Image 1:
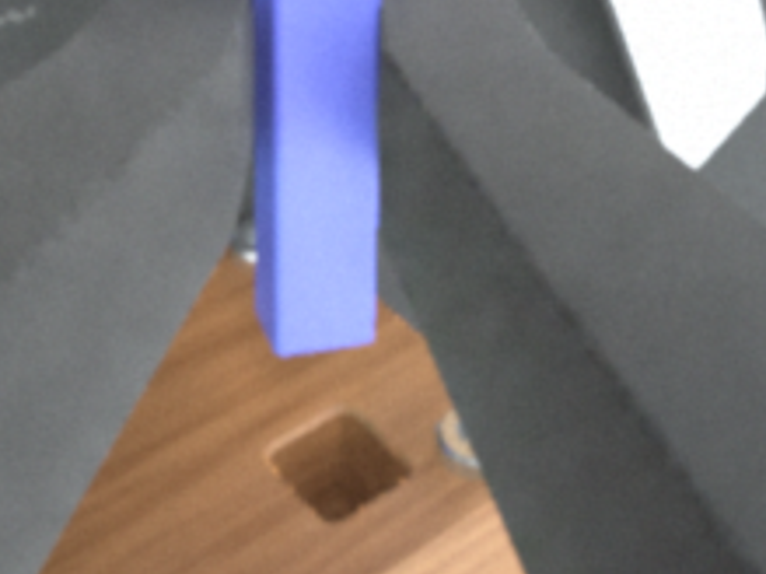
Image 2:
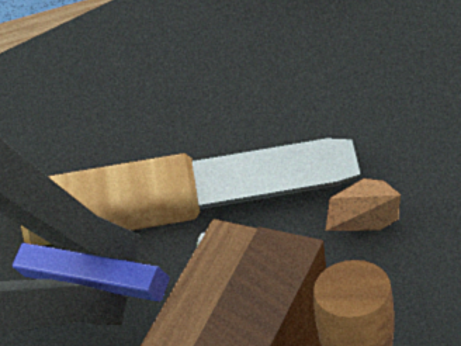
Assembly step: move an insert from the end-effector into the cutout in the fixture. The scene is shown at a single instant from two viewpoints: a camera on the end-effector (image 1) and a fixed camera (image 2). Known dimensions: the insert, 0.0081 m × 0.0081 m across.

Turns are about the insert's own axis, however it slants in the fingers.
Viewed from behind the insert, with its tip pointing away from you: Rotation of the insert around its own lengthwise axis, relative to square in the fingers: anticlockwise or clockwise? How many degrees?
Anticlockwise, 17°

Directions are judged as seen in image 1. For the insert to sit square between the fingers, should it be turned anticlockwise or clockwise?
Clockwise
